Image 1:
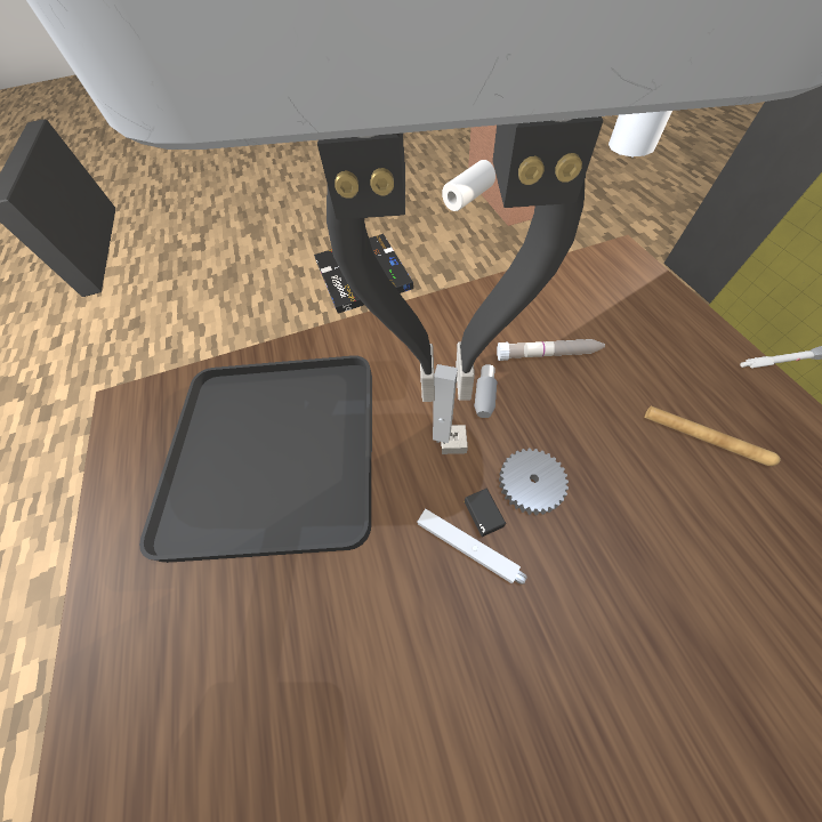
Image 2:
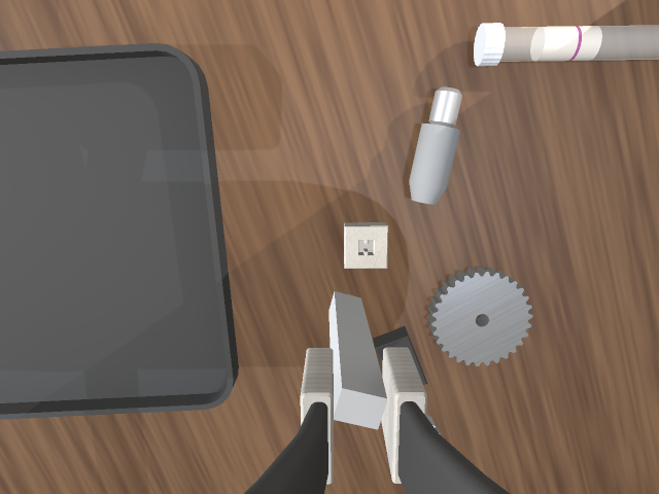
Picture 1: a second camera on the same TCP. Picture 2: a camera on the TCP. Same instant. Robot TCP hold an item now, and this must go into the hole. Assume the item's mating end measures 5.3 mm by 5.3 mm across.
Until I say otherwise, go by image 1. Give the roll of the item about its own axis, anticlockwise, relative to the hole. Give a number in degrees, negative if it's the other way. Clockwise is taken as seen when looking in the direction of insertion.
-15
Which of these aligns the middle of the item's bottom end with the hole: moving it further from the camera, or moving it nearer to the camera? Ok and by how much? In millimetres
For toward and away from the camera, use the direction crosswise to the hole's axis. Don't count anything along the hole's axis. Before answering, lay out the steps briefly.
Image 1: tip at (441, 440), hole at (454, 436)
Image 2: tip at (344, 299), hole at (366, 247)
Let g be the gap along the axis, d the offset away from image 1's camera, and s the offset to the right in image 1
s ≈ -7.9 mm
In image 1 it looks -3.2 mm out along the axis: 0.45 g + 0.89 d + 0.03 s = -3.2
In image 2 it looks 14.5 mm out along the axis: 0.22 g - 0.88 d + 0.43 s = 14.5
Solving: g = 22.5 mm, d = -14.7 mm
=> further, 14.7 mm
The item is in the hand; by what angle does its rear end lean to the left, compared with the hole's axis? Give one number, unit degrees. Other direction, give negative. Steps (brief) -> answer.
Tip at (441, 440)
50 mm back along its center line: (444, 396)
If it were straight, that would be at (442, 396)
The difference has a component of 2.1 px to the right
At about 2.02 px/mm, that's 2.1 / 2.02 = 1.0 mm
Its rear end leans asin(1.0 / 50) = 1° that way, so its tip points to the left
=> -1
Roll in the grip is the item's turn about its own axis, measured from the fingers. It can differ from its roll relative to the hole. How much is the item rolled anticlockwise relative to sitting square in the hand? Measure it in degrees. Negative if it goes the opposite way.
-15
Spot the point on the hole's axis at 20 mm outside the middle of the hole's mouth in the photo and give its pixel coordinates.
(455, 422)
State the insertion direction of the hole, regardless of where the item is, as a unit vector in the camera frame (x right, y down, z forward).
[0.07, 0.51, 0.86]
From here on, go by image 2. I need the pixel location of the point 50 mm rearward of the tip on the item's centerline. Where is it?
(353, 363)
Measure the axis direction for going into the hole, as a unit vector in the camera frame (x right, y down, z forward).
[-0.01, -0.23, 0.97]
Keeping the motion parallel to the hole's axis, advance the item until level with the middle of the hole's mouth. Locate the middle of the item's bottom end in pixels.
(342, 281)
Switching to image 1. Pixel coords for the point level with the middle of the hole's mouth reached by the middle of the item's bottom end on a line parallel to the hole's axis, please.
(441, 455)
